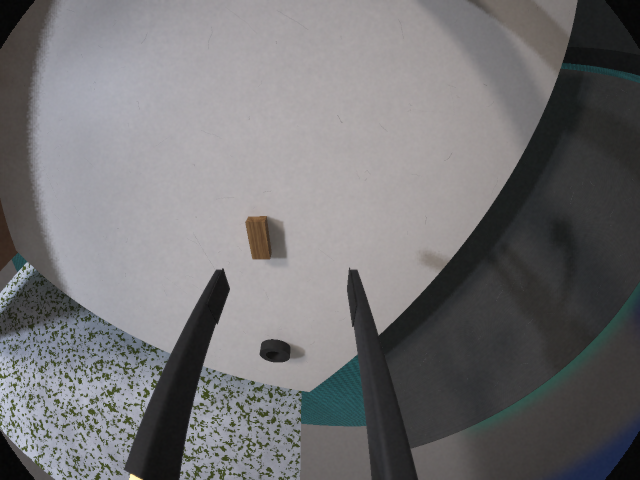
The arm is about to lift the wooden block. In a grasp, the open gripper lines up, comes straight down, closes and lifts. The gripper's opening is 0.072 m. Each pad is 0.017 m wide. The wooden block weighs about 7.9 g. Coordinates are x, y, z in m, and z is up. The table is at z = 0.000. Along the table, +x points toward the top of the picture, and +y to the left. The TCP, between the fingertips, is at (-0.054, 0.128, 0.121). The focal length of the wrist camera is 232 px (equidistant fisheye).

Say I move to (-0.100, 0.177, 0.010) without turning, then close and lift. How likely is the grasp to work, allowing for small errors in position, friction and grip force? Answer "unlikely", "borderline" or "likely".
borderline
